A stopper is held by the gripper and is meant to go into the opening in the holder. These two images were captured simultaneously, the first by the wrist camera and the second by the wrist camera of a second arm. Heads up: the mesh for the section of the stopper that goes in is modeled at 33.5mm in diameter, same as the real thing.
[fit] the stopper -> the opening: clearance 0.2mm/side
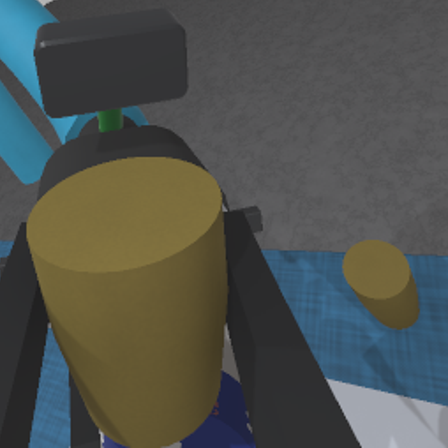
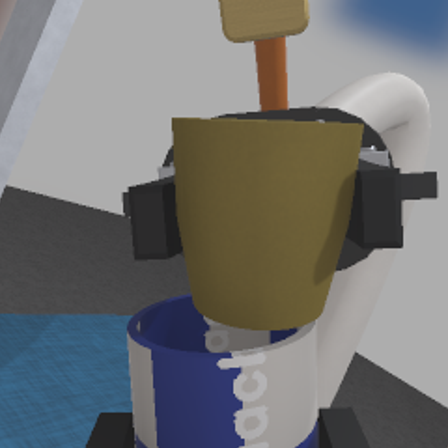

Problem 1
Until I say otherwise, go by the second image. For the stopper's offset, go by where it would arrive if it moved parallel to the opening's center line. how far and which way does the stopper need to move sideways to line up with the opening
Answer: 7.5 mm left
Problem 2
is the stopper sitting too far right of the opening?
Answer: yes
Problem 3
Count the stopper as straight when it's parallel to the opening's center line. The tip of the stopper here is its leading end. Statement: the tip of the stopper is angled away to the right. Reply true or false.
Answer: false
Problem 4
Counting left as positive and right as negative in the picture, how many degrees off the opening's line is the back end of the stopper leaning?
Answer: -4°
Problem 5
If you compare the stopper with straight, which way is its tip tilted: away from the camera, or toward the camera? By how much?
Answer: Away from the camera, 5 degrees
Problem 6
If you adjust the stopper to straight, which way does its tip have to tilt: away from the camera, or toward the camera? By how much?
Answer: Toward the camera, 5 degrees
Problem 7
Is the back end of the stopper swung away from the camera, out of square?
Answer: No
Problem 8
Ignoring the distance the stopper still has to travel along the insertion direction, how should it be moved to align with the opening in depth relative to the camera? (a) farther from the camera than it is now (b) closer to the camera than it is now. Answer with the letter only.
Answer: b
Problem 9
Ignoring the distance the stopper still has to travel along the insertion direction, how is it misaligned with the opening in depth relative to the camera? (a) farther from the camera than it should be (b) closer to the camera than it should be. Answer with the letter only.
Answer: a
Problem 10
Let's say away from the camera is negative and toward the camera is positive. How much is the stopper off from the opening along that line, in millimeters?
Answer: -1.5 mm
